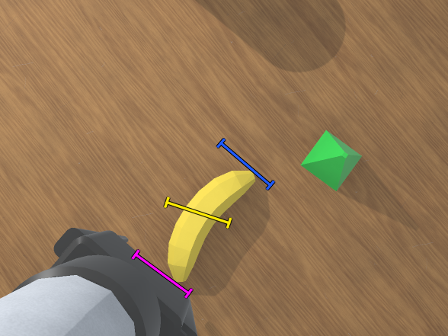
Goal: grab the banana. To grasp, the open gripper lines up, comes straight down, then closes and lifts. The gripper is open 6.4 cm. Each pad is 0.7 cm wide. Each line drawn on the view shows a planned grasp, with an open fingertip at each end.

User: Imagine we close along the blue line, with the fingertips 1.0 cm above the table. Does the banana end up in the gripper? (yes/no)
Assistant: no
